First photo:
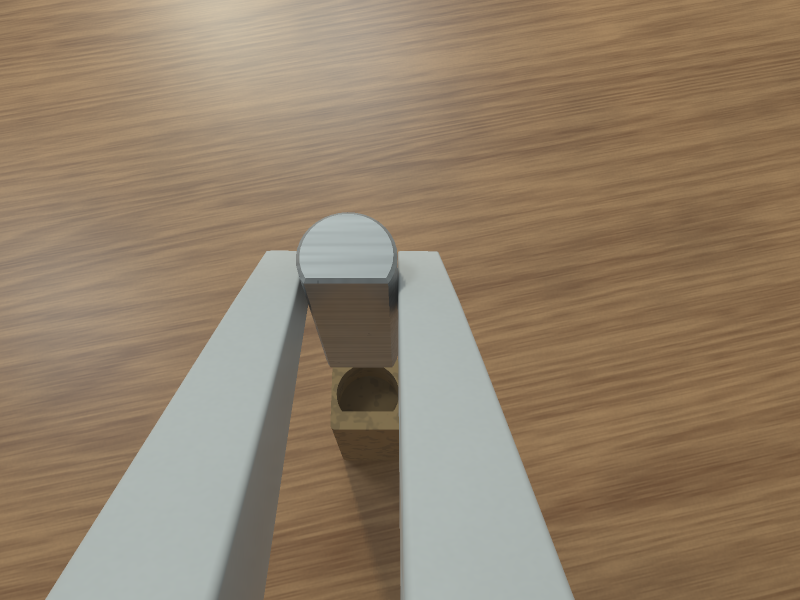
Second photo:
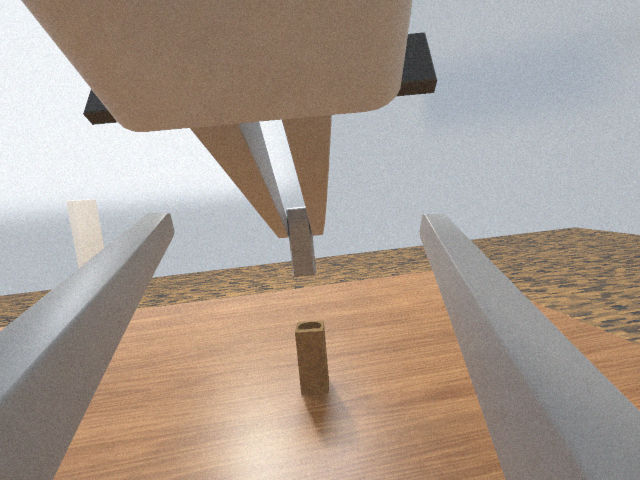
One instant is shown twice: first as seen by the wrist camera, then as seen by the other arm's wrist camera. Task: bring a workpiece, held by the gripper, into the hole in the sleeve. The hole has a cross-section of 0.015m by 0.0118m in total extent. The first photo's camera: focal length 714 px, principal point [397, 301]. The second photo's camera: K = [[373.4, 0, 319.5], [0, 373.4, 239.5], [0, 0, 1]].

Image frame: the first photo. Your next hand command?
It's lined up and straight, so slide it straight in.
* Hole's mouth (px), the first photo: [367, 393]
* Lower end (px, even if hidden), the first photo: [361, 348]
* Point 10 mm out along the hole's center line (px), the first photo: [366, 382]
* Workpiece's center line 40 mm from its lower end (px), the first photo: [347, 259]
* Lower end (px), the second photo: [304, 274]
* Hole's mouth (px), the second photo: [309, 326]
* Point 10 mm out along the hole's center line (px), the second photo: [308, 311]
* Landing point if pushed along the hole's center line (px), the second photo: [309, 326]
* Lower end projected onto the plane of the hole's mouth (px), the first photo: [367, 392]

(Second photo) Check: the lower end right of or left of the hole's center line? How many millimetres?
0.0 mm
